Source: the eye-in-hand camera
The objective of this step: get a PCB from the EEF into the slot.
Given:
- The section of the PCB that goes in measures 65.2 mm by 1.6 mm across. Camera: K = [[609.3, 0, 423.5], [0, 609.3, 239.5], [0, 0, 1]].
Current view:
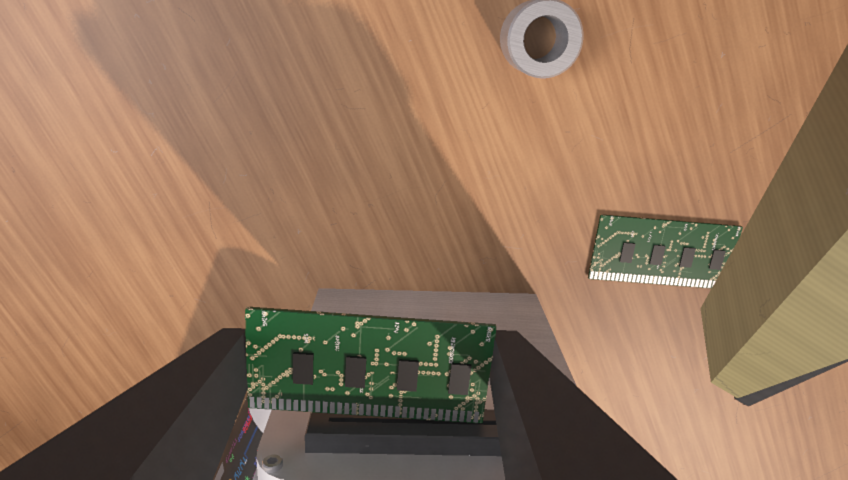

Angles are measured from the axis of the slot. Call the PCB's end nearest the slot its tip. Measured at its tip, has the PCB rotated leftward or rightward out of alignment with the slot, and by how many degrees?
Leftward, 3°
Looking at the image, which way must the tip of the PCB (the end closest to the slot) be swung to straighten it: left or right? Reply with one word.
right
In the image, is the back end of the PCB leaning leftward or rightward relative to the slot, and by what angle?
Rightward, 3°
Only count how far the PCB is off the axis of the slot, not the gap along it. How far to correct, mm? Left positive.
-22.3 mm
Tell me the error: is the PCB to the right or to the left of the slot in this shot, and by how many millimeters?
To the left, 22.3 millimeters
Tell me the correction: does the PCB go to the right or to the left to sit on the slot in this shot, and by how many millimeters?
To the right, 22.3 millimeters
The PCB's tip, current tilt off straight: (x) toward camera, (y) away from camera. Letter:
y
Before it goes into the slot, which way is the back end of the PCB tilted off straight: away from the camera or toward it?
The back end is tilted 2° toward the camera.
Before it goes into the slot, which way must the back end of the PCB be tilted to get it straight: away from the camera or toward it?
The back end must be tilted 2° away from the camera.
